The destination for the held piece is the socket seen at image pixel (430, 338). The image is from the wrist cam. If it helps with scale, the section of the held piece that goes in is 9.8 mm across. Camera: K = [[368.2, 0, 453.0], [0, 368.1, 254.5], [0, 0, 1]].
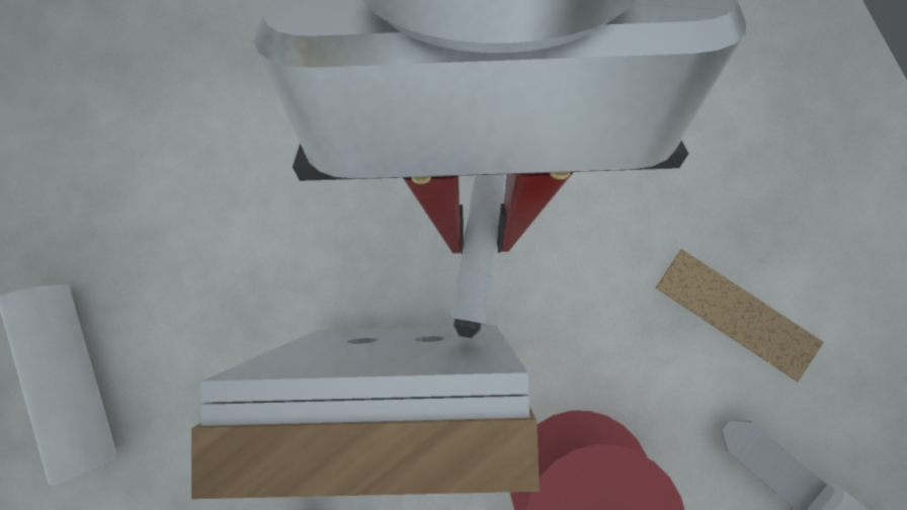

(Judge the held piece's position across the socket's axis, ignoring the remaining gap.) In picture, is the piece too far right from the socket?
Yes
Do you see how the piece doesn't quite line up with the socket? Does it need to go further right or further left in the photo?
It needs to go further left.
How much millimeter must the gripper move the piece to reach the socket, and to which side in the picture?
13 mm to the left
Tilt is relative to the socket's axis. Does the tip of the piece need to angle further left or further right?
Further right
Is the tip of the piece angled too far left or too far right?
Too far left
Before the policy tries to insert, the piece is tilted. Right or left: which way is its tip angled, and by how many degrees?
Left, 11 degrees
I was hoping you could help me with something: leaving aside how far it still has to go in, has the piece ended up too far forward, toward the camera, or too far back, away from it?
forward
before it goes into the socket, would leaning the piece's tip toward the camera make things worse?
yes
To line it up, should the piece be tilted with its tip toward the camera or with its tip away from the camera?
Tilt it 10° with its tip away from the camera.
